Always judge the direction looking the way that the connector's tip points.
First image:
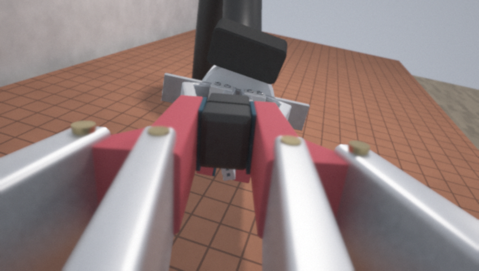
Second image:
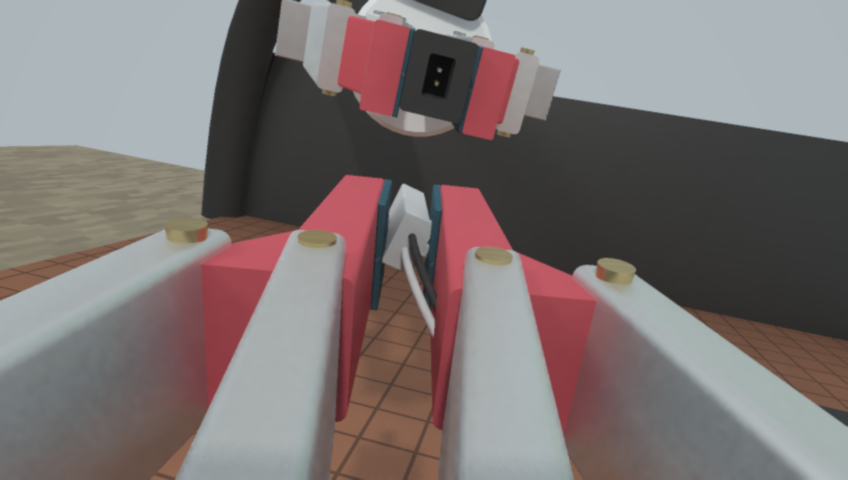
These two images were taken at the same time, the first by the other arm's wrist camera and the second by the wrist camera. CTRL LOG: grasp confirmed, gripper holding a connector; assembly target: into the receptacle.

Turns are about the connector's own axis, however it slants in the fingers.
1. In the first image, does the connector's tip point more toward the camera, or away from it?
toward
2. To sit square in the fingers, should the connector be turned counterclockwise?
yes
